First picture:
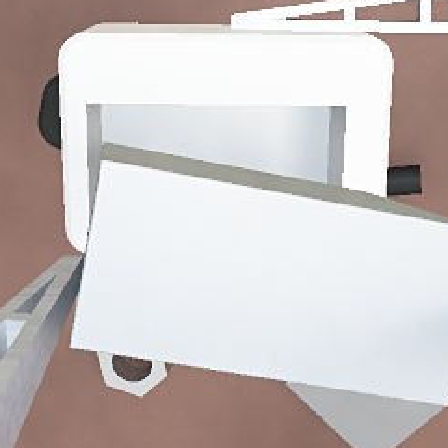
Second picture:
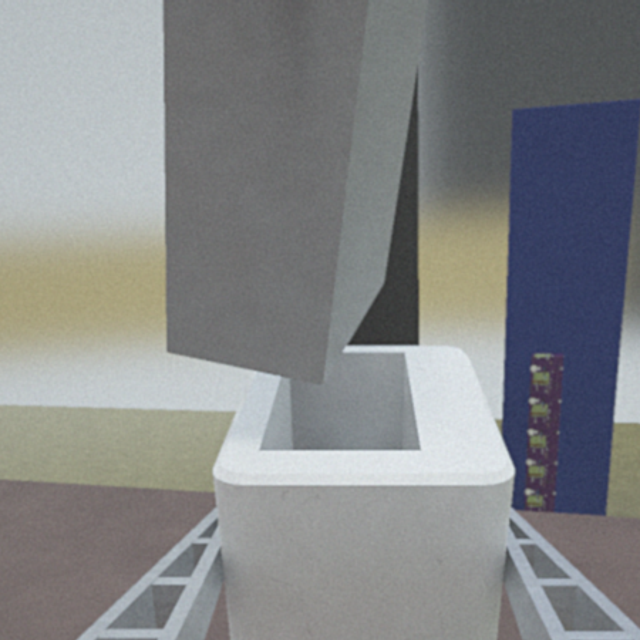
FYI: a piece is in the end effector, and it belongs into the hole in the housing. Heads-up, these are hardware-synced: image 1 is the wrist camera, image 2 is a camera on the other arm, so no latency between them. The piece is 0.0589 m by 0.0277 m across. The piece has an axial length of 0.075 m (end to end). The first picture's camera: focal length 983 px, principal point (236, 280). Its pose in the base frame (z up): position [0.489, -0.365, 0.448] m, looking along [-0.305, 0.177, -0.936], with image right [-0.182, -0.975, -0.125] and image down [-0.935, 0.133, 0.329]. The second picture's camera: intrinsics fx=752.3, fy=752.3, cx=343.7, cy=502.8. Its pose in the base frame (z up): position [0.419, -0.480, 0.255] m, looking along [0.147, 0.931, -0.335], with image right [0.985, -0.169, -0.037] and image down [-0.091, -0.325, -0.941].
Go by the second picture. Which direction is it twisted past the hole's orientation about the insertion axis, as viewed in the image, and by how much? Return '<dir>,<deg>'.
clockwise,11
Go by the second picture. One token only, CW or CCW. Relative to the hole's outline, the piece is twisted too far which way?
CW
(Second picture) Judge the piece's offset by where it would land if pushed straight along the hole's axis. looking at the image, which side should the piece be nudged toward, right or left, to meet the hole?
right
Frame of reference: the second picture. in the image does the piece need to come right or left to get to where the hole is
right
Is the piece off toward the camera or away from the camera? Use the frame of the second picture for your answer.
toward the camera
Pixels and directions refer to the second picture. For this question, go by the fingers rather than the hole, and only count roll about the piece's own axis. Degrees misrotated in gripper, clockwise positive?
+10°
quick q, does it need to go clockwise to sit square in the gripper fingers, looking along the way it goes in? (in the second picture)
no
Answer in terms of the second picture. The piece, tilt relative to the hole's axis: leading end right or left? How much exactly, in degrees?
Left, 7 deg
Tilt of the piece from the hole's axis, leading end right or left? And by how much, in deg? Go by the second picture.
Left, 7 deg
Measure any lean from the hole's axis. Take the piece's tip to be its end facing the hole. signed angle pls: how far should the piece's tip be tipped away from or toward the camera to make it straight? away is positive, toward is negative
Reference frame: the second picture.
-7°
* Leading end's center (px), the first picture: (224, 228)
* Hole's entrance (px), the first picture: (216, 167)
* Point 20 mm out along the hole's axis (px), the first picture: (216, 185)
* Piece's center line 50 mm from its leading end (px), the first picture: (258, 263)
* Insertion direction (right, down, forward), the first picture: [-0.02, -0.31, 0.95]
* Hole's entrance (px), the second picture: (343, 393)
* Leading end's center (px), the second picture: (291, 313)
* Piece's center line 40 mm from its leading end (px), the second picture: (310, 88)
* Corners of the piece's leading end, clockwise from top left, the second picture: (166, 353), (268, 261), (383, 283), (322, 386)
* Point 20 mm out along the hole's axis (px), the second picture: (342, 298)
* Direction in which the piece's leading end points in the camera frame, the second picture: [-0.12, 0.82, 0.56]
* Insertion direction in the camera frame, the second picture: [0.01, 0.88, 0.47]
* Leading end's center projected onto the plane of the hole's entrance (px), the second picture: (295, 396)
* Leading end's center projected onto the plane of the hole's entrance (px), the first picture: (223, 209)
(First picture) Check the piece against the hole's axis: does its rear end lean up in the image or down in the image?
Up
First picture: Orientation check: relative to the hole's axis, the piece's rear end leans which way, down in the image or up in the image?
Up
